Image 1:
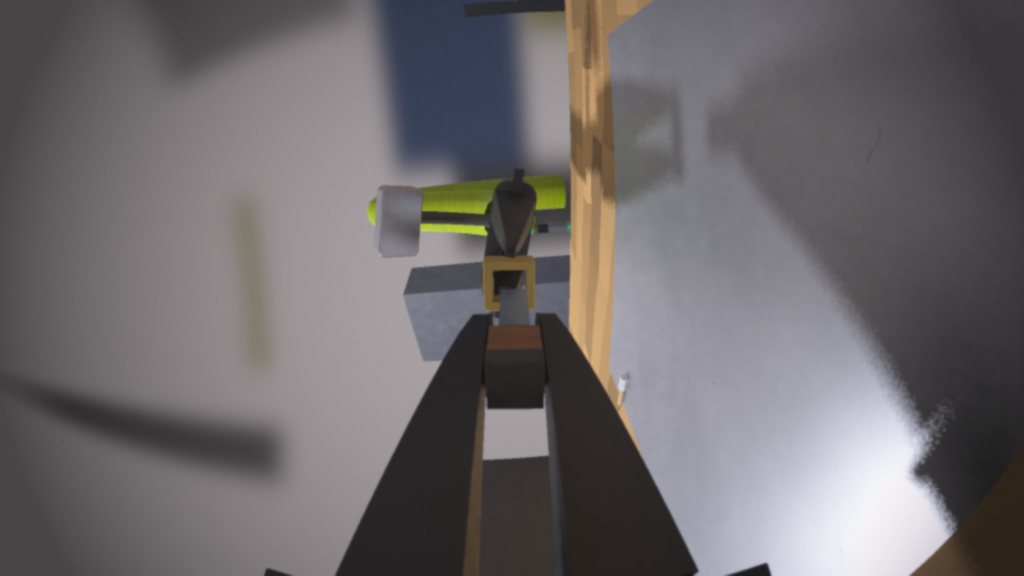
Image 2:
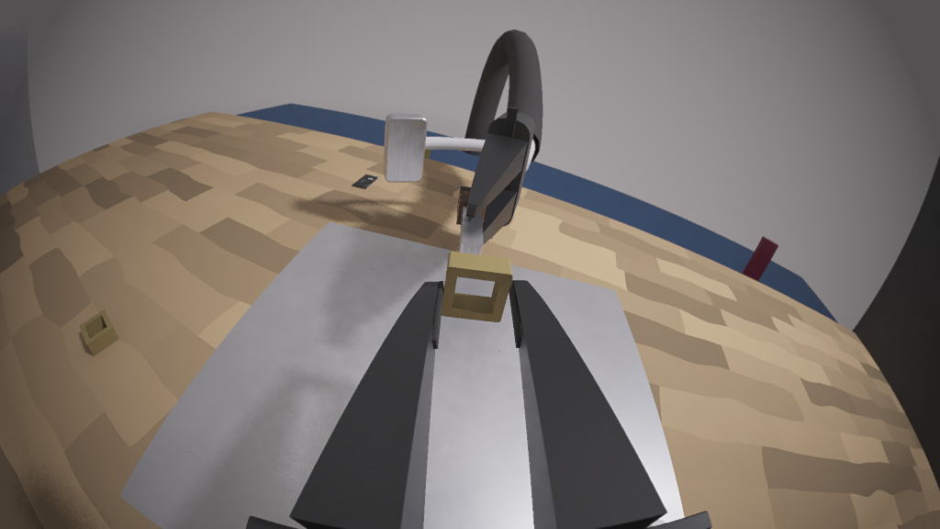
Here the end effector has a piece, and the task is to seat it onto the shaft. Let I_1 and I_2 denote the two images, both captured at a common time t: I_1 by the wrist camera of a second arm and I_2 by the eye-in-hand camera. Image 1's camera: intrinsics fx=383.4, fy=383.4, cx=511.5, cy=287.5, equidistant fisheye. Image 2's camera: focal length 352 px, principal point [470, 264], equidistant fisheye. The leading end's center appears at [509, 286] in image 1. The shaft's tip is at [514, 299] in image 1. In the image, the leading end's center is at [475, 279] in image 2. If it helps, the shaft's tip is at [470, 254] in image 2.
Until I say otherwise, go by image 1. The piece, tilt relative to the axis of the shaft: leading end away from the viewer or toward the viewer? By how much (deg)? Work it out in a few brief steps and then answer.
Leading end at [509, 286]
10 mm back along its center line: [509, 281]
If it were straight, that would be at [509, 281]
The difference has a component of 0.0 px toward the viewer
At about 1.63 px/mm, that's 0.0 / 1.63 = 0.0 mm
Its back end leans asin(0.0 / 10) = 0° that way
So: 0°

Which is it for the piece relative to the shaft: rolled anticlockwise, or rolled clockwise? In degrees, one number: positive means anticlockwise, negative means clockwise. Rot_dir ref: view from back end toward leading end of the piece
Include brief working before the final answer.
Across its leading end, its midline runs from [483, 286] to [535, 286]
Matched to the shaft, that would run from [483, 286] to [535, 286]
So it's rolled about 0°
So: 0

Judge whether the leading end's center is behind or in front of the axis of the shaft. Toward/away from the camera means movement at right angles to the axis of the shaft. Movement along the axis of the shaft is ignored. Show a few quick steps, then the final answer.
Image 1: leading end at [509, 286], shaft at [514, 299]
Image 2: leading end at [475, 279], shaft at [470, 254]
Let g be the gap along the axis, d the offset away from image 1's camera, and s the offset to the right in image 1
s ≈ -2.5 mm
In image 1 it looks 7.2 mm out along the axis: 0.35 g - 0.94 d - 0.02 s = 7.2
In image 2 it looks 12.0 mm out along the axis: 0.53 g + 0.11 d + 0.84 s = 12.0
Solving: g = 26.2 mm, d = 2.1 mm
So: Behind

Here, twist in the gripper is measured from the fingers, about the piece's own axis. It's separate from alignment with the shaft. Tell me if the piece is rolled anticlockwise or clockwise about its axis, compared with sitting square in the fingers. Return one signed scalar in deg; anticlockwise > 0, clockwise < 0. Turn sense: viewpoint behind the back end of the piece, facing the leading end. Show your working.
Across its leading end, its midline runs from [483, 286] to [535, 286]
Square in the fingers, that would run from [483, 282] to [534, 290]
So it's rolled about 10° clockwise
So: -10

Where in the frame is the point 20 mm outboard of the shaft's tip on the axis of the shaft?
[513, 286]

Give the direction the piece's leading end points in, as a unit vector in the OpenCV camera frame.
[0.00, 0.32, -0.95]

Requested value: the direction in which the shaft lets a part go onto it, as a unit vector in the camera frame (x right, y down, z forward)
[0.00, 0.32, -0.95]

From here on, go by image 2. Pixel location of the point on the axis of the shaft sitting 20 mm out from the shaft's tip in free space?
[470, 276]

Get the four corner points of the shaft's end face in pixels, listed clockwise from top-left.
[464, 247], [479, 249], [477, 262], [462, 260]

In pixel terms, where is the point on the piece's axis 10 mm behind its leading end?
[475, 292]

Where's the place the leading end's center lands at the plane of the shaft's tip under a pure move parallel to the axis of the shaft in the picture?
[475, 251]

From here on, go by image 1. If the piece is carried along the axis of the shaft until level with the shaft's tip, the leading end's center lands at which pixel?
[508, 303]

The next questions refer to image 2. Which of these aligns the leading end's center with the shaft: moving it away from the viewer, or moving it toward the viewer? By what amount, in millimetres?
2.2 mm away
